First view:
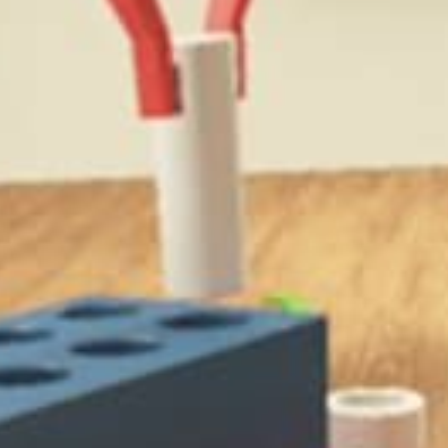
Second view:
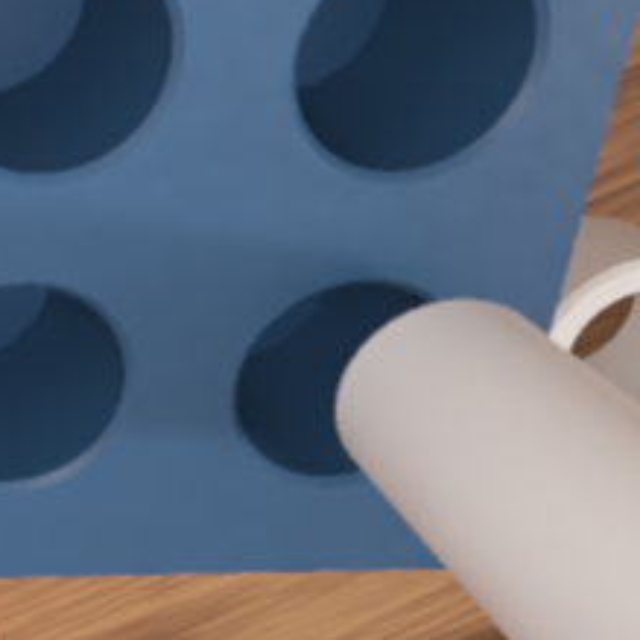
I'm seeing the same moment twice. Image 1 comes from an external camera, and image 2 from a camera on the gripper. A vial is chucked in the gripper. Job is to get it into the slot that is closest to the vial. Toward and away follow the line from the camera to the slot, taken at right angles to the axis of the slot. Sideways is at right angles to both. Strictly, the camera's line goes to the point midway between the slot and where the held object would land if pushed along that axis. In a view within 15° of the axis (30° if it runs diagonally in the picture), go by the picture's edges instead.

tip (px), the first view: [207, 291]
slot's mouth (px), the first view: [203, 320]
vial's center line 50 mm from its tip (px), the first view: [197, 133]
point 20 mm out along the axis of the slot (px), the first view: [202, 257]
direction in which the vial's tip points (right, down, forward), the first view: [0.12, 0.94, 0.33]
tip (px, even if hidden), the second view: [439, 392]
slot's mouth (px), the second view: [349, 386]
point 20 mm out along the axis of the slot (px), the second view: [432, 470]
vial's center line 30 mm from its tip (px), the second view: [586, 530]
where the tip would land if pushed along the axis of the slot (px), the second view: [406, 362]
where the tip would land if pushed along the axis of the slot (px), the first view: [207, 315]

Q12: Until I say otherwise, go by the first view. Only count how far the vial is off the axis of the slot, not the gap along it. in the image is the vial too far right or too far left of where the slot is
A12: too far right

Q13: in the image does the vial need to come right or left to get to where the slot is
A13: left

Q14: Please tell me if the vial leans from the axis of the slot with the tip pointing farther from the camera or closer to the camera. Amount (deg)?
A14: farther, 1°

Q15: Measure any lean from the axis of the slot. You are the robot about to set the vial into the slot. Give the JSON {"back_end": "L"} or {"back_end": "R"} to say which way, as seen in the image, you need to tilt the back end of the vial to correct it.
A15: {"back_end": "R"}

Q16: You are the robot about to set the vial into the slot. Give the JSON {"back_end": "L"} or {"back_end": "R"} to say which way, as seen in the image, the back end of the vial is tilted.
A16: {"back_end": "L"}

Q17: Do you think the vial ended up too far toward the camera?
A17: No

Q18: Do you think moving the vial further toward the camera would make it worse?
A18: No

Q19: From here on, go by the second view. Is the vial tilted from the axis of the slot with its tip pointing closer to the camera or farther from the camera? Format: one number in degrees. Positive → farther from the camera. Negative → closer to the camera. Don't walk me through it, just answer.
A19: 3
